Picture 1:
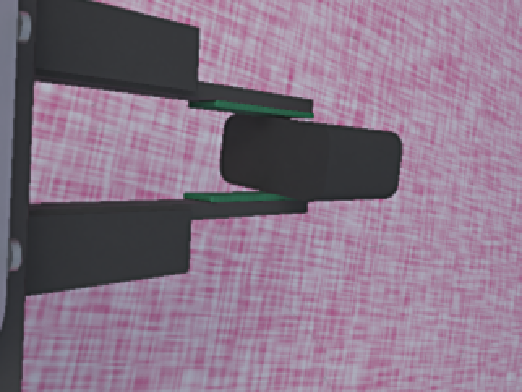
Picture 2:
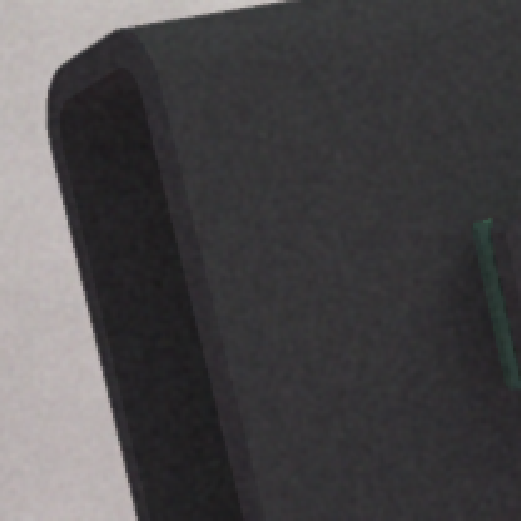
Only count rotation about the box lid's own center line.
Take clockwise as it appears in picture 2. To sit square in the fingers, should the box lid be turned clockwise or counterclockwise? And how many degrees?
5° clockwise
